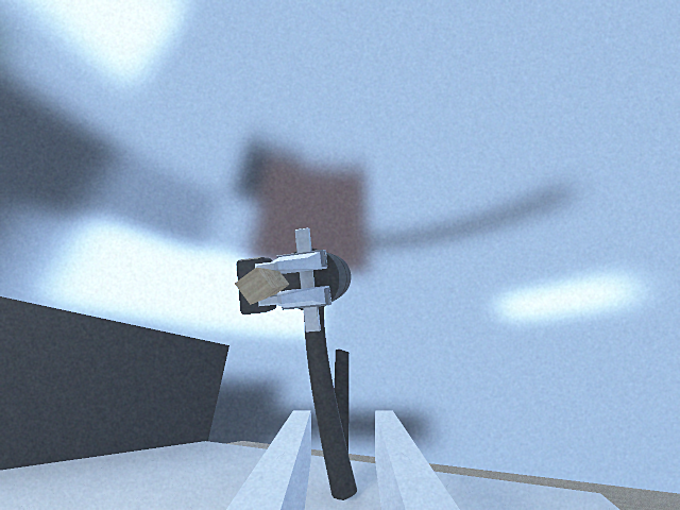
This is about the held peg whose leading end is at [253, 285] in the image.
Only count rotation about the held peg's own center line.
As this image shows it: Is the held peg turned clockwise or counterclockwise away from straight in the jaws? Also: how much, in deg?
31° counterclockwise
